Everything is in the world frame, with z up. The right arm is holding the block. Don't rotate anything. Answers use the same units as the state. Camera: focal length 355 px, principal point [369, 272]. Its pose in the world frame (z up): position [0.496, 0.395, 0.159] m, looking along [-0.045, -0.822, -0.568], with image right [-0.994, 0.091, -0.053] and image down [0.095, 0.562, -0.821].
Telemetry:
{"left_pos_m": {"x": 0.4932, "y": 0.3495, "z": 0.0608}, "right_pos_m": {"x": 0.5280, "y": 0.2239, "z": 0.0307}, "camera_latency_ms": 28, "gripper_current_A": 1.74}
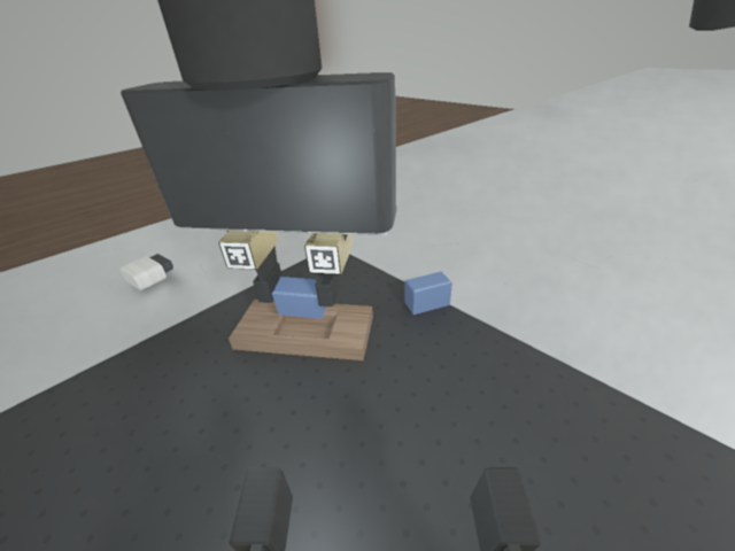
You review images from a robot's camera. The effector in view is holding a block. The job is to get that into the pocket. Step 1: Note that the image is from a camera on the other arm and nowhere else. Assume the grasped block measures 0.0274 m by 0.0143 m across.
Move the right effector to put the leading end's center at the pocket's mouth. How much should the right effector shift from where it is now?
{"x": 0.0009, "y": 0.0036, "z": -0.0080}

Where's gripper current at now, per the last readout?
1.74 A
